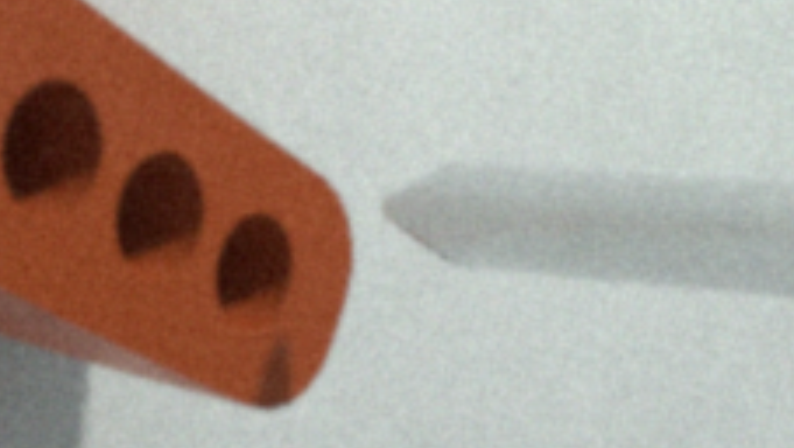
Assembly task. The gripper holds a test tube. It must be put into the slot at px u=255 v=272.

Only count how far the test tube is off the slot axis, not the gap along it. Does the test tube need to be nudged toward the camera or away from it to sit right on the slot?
Toward it

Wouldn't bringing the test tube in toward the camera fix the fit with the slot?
Yes

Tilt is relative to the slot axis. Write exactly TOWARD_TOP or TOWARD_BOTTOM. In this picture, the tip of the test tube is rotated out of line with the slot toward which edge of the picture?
TOWARD_BOTTOM

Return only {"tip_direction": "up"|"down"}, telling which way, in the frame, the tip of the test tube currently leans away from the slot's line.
{"tip_direction": "down"}

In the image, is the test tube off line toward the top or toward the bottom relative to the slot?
Toward the top

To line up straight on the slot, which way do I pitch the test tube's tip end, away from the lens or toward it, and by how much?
Toward the lens, 5.6°

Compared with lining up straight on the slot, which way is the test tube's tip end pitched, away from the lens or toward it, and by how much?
Away from the lens, 5.6°

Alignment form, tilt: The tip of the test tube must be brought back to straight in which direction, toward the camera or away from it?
The tip must be brought back 5.6° toward the camera.
